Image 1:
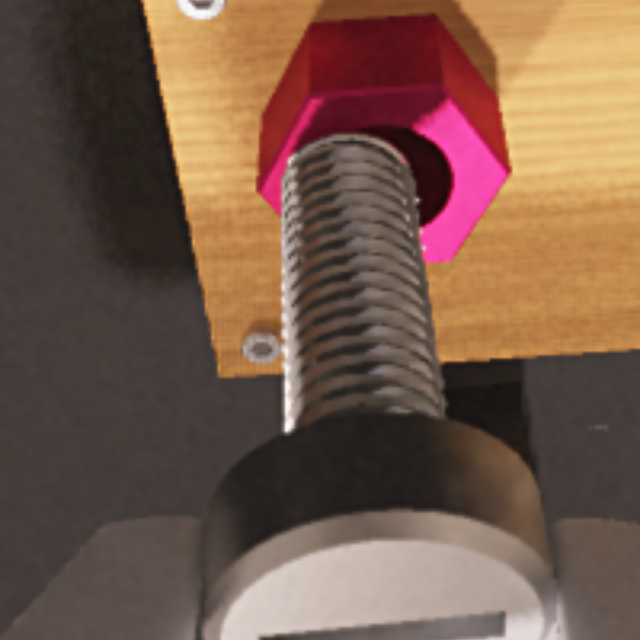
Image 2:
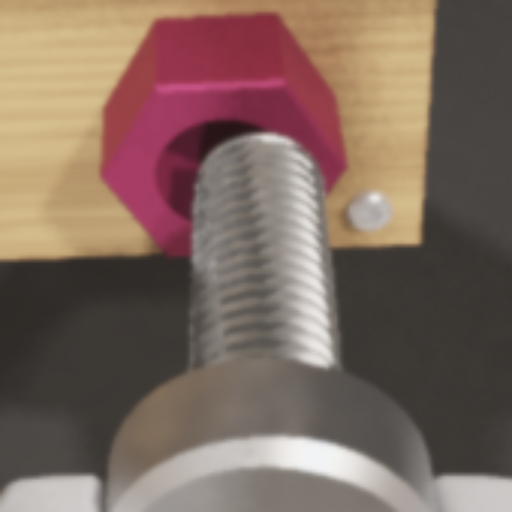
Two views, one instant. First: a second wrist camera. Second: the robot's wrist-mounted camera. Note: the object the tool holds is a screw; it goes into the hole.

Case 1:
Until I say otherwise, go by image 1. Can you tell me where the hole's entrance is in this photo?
(383, 183)
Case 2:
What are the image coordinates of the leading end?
(346, 181)
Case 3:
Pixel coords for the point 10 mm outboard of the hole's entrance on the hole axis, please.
(387, 256)
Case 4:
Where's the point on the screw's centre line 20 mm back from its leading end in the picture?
(359, 345)
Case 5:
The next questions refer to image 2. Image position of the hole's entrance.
(223, 174)
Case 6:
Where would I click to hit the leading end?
(259, 184)
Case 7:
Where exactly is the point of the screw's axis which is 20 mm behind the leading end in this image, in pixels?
(263, 325)
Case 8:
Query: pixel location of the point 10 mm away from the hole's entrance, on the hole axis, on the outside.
(227, 244)
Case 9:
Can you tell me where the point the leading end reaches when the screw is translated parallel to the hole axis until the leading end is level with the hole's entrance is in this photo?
(258, 181)
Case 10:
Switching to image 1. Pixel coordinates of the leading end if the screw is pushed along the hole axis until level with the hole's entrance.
(346, 178)
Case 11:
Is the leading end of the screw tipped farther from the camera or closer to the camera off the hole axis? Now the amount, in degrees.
2° closer
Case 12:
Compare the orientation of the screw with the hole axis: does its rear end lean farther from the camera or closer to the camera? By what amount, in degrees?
2° farther
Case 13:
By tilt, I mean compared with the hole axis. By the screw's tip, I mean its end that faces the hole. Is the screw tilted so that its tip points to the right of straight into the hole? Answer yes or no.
no
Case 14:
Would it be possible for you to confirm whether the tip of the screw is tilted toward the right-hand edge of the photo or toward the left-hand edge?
It is tilted toward the left-hand edge.
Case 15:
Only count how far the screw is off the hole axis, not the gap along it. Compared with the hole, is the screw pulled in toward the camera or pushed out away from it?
Pulled in
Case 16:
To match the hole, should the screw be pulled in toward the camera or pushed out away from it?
Pushed out
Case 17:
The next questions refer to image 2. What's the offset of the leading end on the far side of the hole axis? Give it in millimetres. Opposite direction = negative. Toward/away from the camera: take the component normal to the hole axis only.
1.0
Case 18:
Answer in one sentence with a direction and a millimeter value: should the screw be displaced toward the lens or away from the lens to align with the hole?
It should be displaced 1.0 mm toward the lens.
